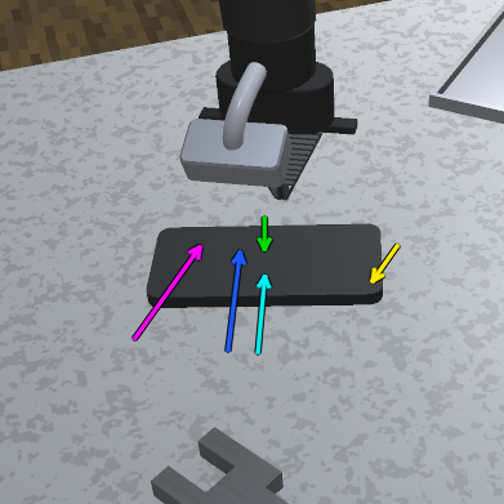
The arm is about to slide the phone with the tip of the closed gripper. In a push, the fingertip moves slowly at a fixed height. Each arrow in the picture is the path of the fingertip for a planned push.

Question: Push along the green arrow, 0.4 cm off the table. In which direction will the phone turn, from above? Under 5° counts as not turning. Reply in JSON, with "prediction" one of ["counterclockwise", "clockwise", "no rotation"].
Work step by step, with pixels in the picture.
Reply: The push goes from (264, 217) to (264, 249).
In the picture, it goes mostly down.
The center of mass is at (266, 264).
The push's line passes through the center of mass.
Pushing down, through the center of mass, slides it with almost no turn.
Answer: {"prediction": "no rotation"}
